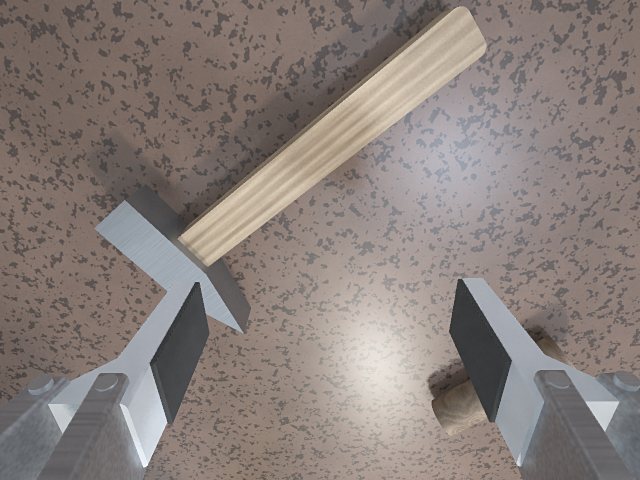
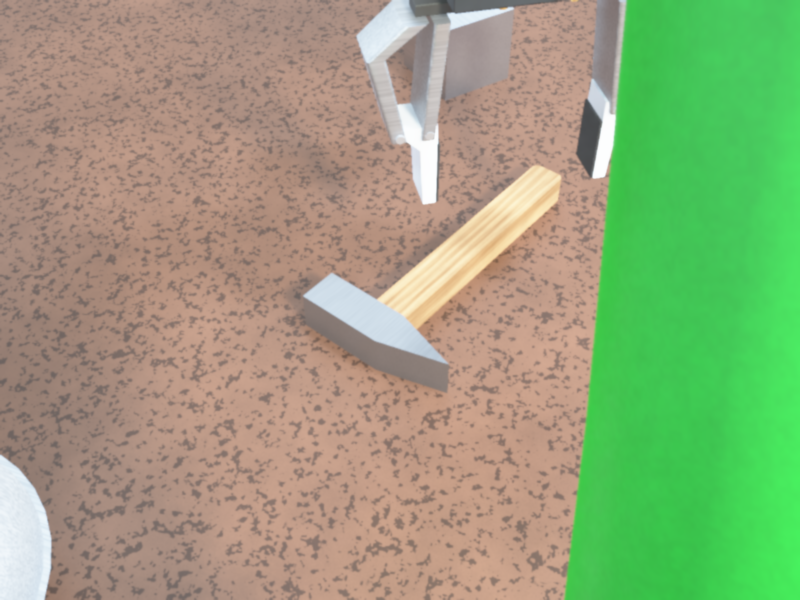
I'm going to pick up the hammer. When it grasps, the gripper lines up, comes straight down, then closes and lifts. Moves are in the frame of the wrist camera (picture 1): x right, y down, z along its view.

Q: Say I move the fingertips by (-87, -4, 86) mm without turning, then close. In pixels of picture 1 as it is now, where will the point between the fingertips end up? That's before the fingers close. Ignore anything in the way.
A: (175, 274)

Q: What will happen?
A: It's held firmly, and lifts cleanly.

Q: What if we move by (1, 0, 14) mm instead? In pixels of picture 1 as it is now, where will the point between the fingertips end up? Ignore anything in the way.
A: (329, 300)

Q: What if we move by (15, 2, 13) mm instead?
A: (367, 306)

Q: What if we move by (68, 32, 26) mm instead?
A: (490, 373)

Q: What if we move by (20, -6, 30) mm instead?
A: (372, 280)

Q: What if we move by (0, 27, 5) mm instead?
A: (327, 380)

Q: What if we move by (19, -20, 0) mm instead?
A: (382, 250)

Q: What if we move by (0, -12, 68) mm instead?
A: (325, 261)

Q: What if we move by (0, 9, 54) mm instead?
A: (325, 305)
